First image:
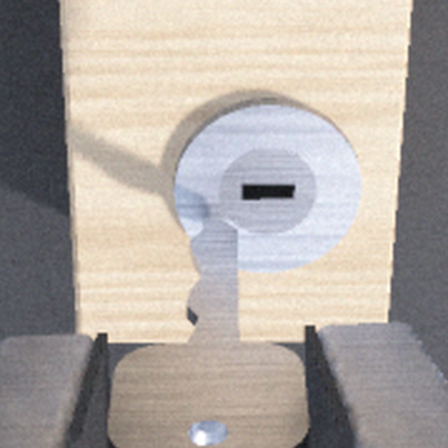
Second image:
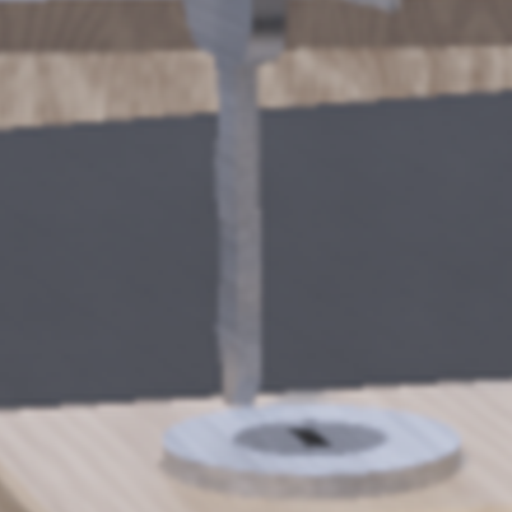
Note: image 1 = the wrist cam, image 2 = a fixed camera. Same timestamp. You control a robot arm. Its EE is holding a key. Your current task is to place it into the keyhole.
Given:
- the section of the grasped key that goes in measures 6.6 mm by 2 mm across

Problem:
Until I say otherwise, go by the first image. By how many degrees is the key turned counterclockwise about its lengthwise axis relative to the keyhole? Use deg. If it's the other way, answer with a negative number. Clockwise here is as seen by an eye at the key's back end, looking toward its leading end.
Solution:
2
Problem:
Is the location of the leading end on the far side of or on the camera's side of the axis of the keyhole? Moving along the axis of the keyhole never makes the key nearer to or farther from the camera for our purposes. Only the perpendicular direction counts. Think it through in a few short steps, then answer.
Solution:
The first image: leading end at (211, 225), keyhole at (268, 191)
The second image: leading end at (238, 405), keyhole at (310, 438)
Let g be the gap along the axis, d the offset away from the first image's camera, and s the offset to the right in the first image
s ≈ -7.6 mm
In the first image it looks 3.4 mm out along the axis: 0.45 g + 0.89 d + 0.04 s = 3.4
In the second image it looks 2.8 mm out along the axis: 0.97 g - 0.08 d - 0.22 s = 2.8
Solving: g = 1.4 mm, d = 3.4 mm
=> Far side
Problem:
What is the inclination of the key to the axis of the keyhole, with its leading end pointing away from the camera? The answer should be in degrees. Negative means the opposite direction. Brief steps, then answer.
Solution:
Leading end at (211, 225)
30 mm back along its center line: (209, 356)
If it were straight, that would be at (216, 355)
The difference has a component of 0.9 px away from the camera
At about 7.7 px/mm, that's 0.9 / 7.7 = 0.1 mm
Its back end leans asin(0.1 / 30) = 0° that way
=> 0
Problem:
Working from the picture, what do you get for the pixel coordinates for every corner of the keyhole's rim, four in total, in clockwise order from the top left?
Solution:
(241, 184), (294, 184), (294, 199), (241, 199)
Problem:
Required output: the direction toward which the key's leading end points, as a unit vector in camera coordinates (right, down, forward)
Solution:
[-0.03, -0.47, 0.88]
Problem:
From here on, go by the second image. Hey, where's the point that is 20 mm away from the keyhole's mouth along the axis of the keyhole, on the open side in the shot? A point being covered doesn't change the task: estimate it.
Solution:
(311, 200)
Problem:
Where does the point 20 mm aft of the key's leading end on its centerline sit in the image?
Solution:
(236, 169)
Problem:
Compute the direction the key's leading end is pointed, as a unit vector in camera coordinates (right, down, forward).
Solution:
[0.06, 0.97, 0.22]
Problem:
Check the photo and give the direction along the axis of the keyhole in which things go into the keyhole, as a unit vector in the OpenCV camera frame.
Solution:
[0.05, 0.97, 0.24]
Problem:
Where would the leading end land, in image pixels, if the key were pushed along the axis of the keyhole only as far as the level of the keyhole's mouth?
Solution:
(238, 421)
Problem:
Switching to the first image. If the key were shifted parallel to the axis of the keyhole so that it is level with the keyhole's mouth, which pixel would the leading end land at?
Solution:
(211, 220)
